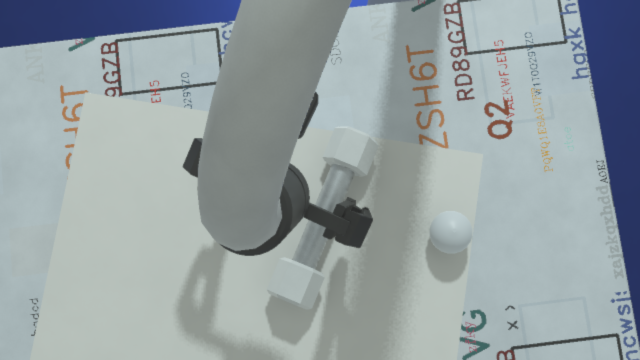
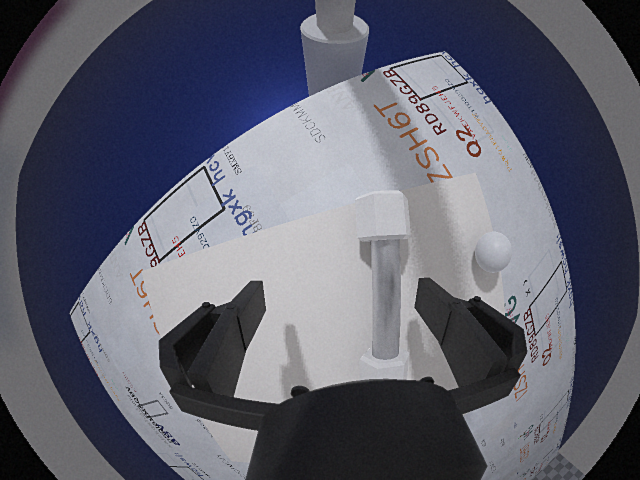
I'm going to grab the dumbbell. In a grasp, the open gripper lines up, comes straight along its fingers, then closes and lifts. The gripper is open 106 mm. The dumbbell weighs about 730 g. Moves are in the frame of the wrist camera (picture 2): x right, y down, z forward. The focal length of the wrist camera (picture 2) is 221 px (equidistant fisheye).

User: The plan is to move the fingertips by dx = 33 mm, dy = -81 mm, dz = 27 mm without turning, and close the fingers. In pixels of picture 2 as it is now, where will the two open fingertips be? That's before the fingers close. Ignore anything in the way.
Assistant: (313, 186) and (436, 189)

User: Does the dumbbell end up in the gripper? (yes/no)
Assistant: no

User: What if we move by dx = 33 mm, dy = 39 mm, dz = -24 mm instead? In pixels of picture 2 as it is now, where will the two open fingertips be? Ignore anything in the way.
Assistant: (311, 365) and (464, 349)

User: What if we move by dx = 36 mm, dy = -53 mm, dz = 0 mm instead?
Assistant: (316, 218) and (458, 219)
